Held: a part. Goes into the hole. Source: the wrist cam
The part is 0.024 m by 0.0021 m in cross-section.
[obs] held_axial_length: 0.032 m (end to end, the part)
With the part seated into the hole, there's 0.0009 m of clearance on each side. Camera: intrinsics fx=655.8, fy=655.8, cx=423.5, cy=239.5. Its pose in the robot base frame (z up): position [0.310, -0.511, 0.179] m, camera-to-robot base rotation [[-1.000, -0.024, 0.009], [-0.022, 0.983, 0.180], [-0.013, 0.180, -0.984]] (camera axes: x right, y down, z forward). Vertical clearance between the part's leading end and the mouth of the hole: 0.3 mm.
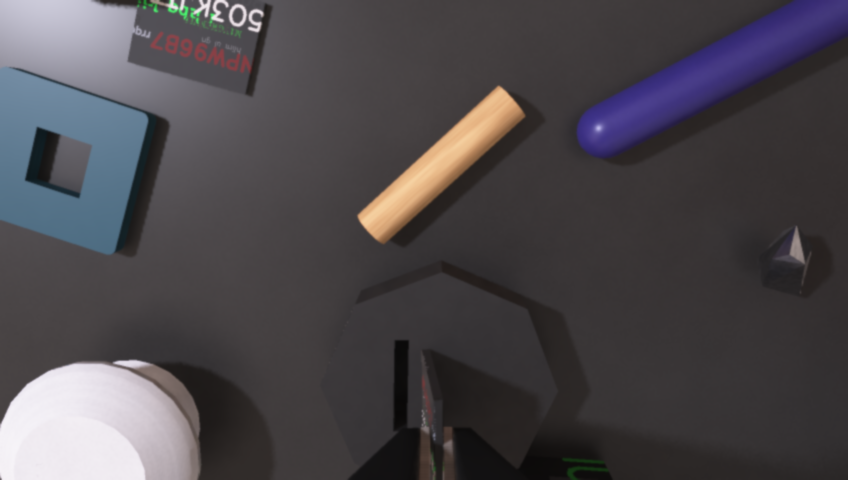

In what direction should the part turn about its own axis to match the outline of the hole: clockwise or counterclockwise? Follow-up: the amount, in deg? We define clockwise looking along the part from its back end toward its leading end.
Clockwise, 2°

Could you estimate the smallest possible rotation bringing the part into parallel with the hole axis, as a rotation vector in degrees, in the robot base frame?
[0, 6, 0]

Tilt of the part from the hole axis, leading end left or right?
Left

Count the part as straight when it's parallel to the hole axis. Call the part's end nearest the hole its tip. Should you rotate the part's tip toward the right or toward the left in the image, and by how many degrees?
Toward the right, 6°

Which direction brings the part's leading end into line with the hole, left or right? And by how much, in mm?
Left, 6.8 mm

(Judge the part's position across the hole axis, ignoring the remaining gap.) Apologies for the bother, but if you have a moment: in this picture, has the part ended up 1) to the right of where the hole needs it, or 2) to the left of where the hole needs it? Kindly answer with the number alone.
1

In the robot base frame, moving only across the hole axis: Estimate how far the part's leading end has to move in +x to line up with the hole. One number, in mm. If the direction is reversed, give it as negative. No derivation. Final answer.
6.7

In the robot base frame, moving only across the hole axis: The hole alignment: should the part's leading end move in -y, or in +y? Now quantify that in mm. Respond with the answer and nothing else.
-y, 1.3 mm

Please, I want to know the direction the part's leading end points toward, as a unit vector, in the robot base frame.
[0.10, 0.00, -1.00]

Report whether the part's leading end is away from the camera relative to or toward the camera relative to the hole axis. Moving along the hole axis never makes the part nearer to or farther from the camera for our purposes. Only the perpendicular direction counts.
Away

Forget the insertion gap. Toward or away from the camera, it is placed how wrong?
Too far away from the camera

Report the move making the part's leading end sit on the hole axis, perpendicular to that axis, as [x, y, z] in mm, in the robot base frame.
[6.7, -1.3, 0.0]
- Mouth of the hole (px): [400, 386]
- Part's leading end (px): [426, 392]
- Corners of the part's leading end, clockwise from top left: [421, 349], [429, 348], [430, 434], [422, 434]
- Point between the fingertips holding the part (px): [436, 437]
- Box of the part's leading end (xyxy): [421, 348, 430, 434]
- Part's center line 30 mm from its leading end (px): [438, 447]
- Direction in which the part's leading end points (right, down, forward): [-0.08, -0.18, 0.98]
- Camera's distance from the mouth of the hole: 17.8 cm
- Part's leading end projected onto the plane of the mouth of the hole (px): [426, 391]
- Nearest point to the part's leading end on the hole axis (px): [400, 386]
